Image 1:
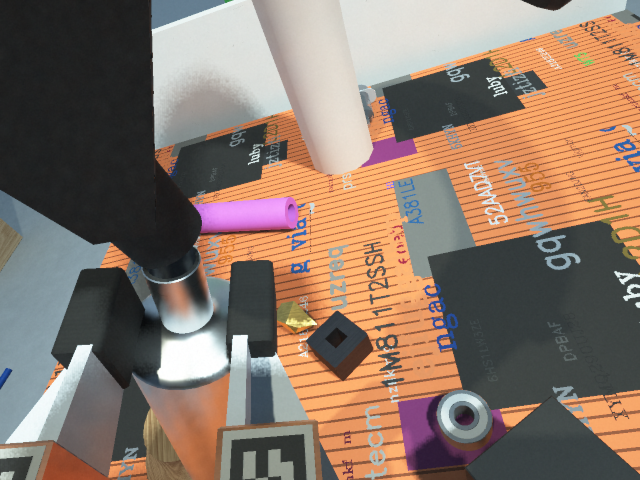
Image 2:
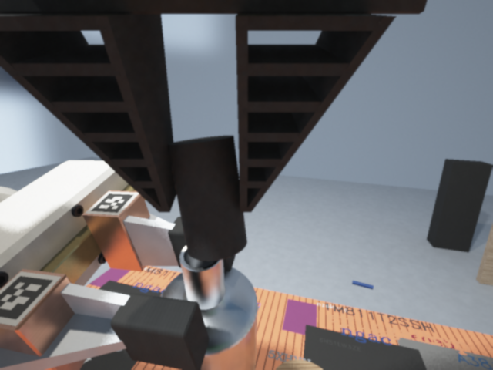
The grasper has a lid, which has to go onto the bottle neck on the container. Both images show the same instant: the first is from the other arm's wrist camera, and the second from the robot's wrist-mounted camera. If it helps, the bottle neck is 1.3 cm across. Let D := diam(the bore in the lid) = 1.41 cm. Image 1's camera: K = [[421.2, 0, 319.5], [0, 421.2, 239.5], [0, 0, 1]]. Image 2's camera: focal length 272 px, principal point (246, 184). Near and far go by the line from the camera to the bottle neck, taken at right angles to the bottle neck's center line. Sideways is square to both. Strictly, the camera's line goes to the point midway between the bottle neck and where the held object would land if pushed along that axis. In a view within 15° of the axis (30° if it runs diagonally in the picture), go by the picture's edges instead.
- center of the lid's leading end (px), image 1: (166, 235)
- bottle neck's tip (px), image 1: (171, 261)
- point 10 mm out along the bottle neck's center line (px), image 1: (160, 228)
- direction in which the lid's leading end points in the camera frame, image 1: [0.26, 0.55, 0.79]
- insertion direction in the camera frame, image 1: [-0.02, 0.73, 0.68]
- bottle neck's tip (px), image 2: (201, 253)
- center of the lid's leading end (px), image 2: (217, 245)
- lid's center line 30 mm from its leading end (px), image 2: (202, 146)
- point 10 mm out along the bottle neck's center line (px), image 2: (198, 229)
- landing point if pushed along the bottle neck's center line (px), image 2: (218, 253)
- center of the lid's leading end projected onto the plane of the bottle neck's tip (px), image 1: (169, 245)
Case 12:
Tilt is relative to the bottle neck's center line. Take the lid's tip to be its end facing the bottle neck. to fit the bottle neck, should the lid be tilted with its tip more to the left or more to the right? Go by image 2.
left
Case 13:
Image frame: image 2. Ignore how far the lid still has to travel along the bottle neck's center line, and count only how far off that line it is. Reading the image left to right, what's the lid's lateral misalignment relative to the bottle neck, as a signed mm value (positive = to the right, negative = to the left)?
+5.2 mm
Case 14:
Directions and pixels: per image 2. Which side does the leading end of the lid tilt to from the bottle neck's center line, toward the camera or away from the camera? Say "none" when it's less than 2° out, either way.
toward
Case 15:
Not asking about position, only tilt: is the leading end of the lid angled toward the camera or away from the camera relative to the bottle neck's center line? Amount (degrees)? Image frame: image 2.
toward, 20°
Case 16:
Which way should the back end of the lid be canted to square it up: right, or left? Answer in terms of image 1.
It should be canted right.
